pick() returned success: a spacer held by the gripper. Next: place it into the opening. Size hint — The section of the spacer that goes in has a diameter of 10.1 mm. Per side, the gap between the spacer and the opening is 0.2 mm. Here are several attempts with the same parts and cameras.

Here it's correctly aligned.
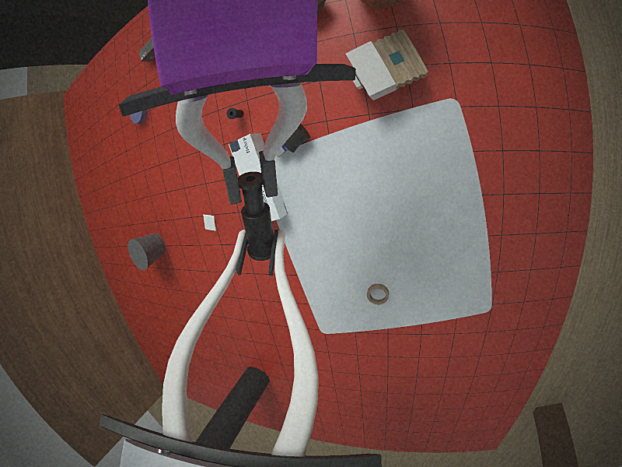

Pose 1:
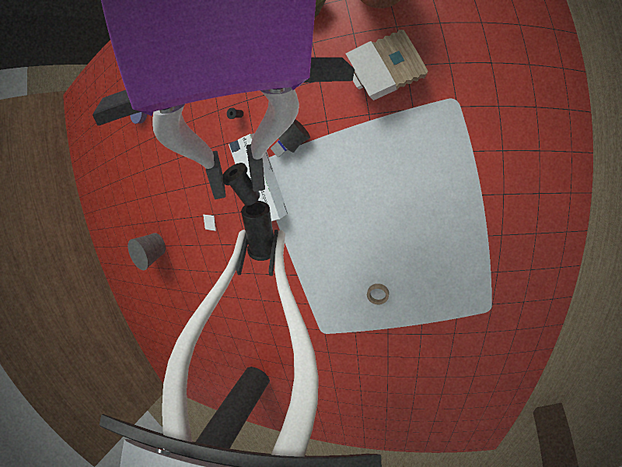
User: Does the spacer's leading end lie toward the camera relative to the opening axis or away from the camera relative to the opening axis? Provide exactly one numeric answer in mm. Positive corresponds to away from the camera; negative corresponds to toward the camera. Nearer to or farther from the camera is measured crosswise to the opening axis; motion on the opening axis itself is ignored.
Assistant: 2
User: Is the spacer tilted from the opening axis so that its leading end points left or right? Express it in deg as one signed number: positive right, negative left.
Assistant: 21
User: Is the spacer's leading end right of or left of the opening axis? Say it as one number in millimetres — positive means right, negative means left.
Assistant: -1
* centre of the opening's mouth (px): x=255, y=208
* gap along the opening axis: 6 mm

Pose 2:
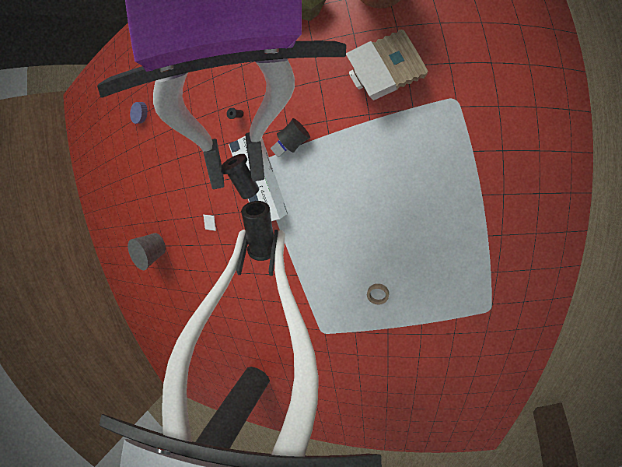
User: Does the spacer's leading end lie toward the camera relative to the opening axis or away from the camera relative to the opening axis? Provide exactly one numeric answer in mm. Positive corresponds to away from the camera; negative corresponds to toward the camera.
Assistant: -1
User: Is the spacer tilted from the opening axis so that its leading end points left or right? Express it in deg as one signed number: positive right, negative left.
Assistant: 18
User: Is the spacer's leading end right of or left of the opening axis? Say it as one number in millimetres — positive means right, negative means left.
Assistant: -1
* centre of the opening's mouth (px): x=255, y=208
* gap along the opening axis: 12 mm

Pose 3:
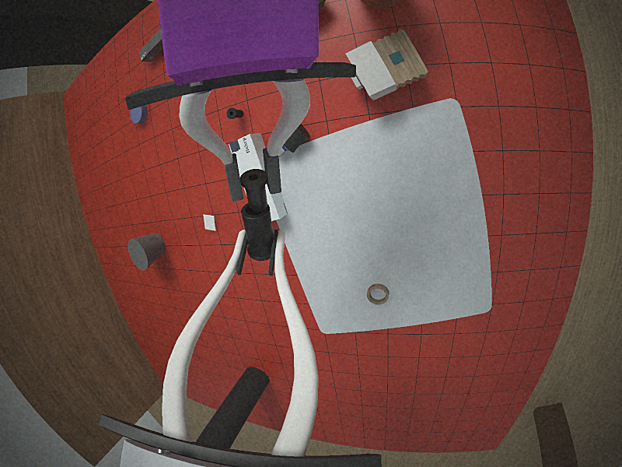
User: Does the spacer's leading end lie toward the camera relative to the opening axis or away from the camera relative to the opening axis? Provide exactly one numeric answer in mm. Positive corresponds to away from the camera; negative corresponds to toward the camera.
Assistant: 2
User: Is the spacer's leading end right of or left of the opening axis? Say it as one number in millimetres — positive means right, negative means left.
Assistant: 2
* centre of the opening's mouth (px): x=255, y=208
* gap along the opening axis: 1 mm

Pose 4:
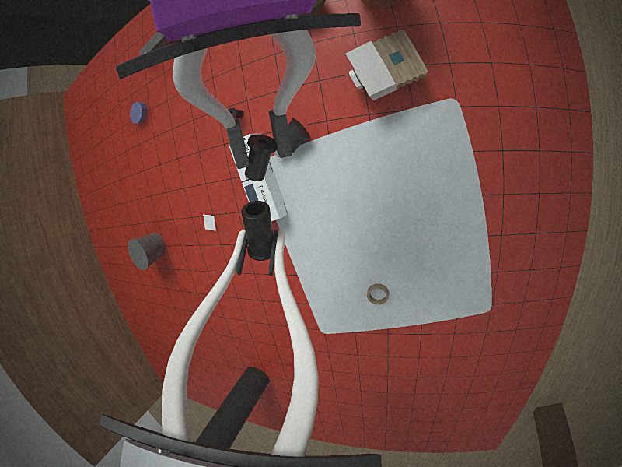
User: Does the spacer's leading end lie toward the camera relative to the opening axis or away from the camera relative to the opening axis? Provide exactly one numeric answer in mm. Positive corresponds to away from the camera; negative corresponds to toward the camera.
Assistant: 1
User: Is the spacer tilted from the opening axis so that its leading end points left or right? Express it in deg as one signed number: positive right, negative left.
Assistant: -17
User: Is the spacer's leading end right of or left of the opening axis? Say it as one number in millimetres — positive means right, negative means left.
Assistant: 2
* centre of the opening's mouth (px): x=255, y=208
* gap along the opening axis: 20 mm

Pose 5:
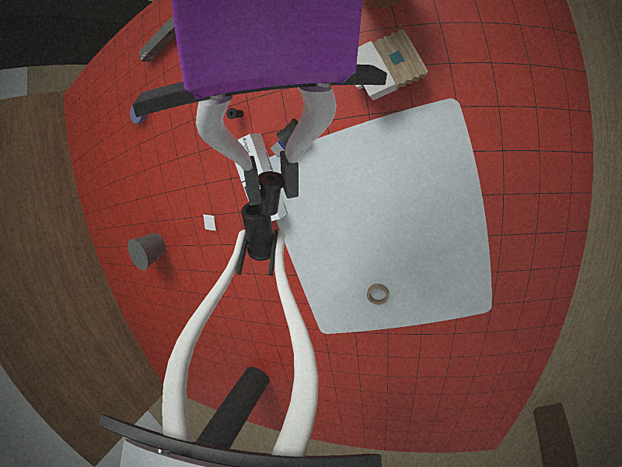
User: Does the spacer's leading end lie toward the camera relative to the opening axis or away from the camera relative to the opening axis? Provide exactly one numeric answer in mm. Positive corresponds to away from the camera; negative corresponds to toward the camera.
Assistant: -4
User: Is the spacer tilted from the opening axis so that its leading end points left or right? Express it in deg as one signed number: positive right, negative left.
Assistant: -11
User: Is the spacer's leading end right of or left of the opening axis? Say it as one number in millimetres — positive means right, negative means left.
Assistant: 7
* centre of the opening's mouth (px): x=255, y=208
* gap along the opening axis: 1 mm

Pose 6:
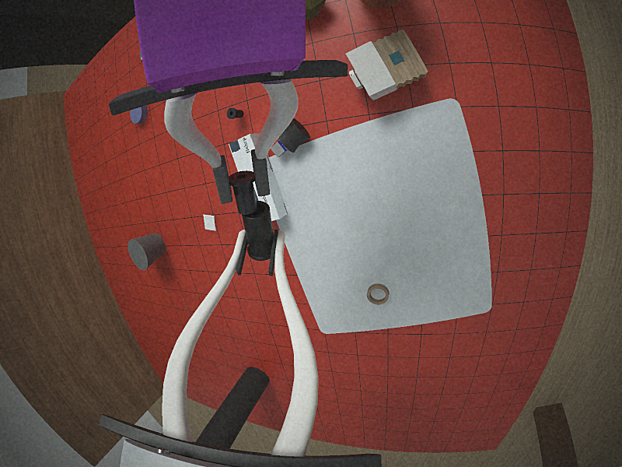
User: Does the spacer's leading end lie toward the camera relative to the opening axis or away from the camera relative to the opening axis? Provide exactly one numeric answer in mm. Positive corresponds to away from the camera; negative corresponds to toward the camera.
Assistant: -2
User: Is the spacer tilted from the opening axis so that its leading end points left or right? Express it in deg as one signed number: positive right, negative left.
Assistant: 0
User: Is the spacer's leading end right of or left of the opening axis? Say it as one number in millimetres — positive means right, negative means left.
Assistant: -4
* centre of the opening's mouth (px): x=255, y=208
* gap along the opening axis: 2 mm

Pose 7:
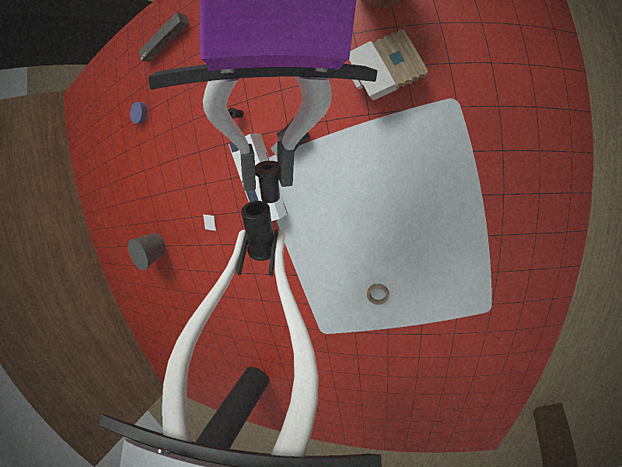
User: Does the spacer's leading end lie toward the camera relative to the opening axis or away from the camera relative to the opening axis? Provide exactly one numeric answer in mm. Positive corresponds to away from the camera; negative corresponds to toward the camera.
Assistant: 4
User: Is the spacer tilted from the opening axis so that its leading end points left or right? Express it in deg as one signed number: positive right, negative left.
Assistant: 0
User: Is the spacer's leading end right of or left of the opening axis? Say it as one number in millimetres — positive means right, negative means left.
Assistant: 9
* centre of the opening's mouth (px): x=255, y=208
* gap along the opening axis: 3 mm
